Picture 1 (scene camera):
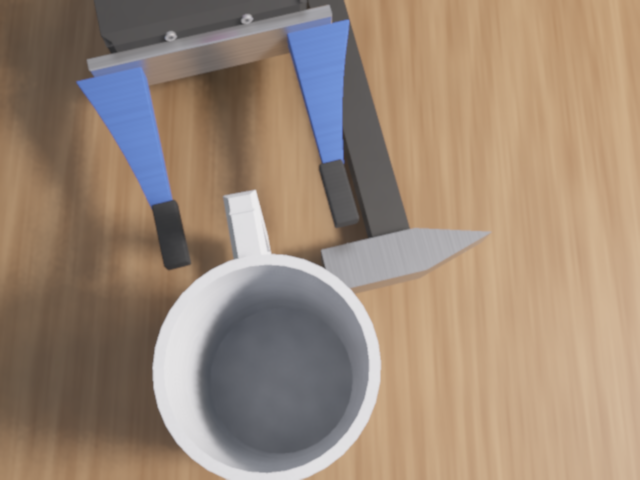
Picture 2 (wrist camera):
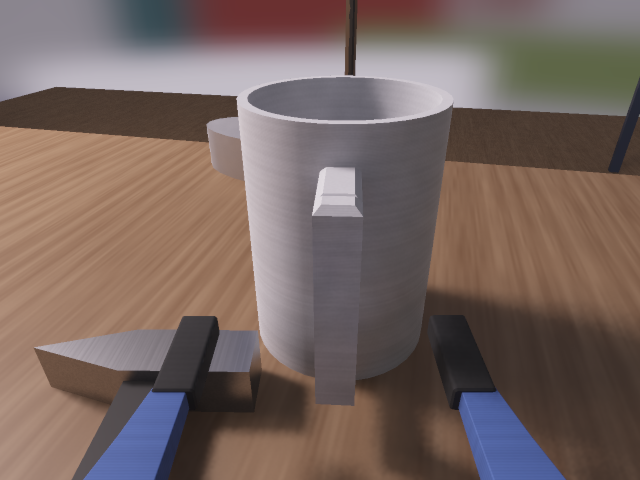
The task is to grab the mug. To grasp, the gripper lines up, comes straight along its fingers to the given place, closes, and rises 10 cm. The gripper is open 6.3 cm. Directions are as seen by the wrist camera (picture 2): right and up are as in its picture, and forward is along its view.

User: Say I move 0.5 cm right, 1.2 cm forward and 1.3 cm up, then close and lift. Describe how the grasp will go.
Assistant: It's held firmly, and lifts cleanly.

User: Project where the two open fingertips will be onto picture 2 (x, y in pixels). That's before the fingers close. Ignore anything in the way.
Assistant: (243, 279) and (434, 278)

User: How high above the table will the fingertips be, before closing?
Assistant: 4.8 cm

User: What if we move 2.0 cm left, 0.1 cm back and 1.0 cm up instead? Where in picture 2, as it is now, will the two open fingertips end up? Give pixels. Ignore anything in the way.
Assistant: (150, 292) and (361, 292)

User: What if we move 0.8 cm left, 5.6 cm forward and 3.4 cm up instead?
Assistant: (229, 219) and (376, 218)

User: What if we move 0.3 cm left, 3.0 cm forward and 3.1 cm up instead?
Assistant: (228, 226) and (398, 225)
